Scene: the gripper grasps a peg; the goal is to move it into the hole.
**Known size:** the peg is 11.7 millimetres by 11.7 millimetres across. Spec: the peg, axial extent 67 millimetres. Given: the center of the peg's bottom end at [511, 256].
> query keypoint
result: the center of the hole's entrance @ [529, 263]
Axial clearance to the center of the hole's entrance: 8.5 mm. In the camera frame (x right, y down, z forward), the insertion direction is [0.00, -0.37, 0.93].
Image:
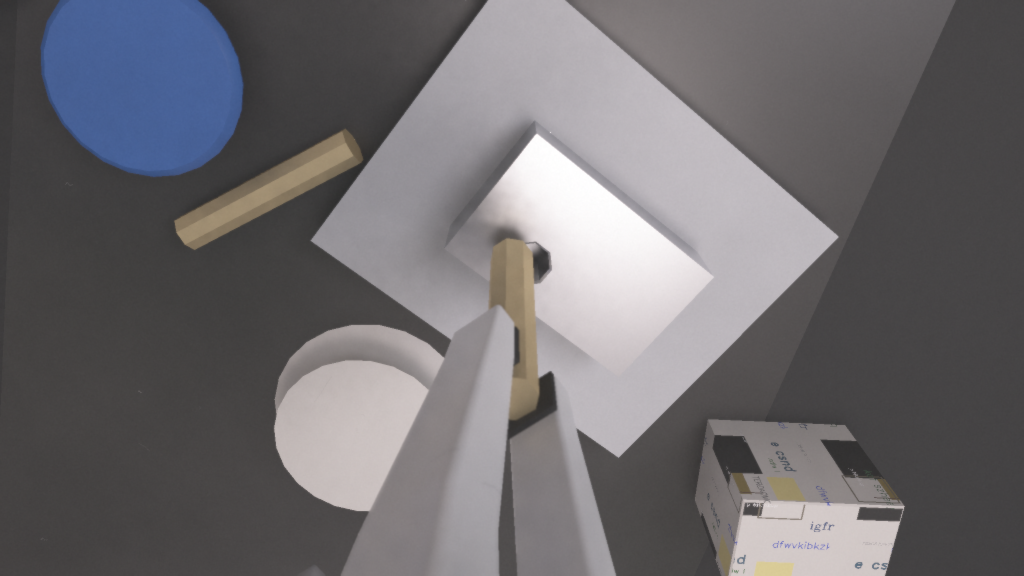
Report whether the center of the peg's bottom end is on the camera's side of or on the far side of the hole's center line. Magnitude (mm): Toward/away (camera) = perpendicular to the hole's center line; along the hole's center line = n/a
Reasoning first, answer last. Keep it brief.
Leading end at [511, 256], hole at [529, 263]
Gap along the axis ≈ 8.5 mm
Pushed straight in, it lands at [511, 247]
Its miss has a component of 16.5 px towards the camera
Scale that way ≈ 3.07 px/mm
Offset = 16.5 / 3.07 = 5.4 mm
Final answer: Camera's side, 5.4 mm

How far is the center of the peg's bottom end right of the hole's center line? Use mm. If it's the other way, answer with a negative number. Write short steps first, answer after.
Leading end at [511, 256], hole at [529, 263]
Gap along the axis ≈ 8.5 mm
Pushed straight in, it lands at [511, 247]
Its miss has a component of 17.0 px left
Scale that way ≈ 3.26 px/mm
Offset = 17.0 / 3.26 = 5.2 mm
Final answer: -5.2

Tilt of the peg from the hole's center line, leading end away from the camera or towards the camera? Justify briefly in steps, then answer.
If it were straight, the peg would be seen about 20° from end-on
It's seen about 28° from end-on
Its tail end leans 28 - 20 = 8° away from the camera, so its leading end points towards the camera
Final answer: Towards

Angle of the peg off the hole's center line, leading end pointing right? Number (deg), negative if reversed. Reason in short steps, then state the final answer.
Leading end at [511, 256]
50 mm back along its center line: [511, 354]
If it were straight, that would be at [511, 327]
The difference has a component of 1.1 px left
At about 4.18 px/mm, that's 1.1 / 4.18 = 0.3 mm
Its tail end leans asin(0.3 / 50) = 0° that way
Final answer: 0

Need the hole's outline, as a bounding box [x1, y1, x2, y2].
[508, 244, 549, 282]

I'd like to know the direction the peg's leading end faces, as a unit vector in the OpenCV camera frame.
[0.00, -0.51, 0.86]

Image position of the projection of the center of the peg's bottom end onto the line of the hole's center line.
[529, 273]
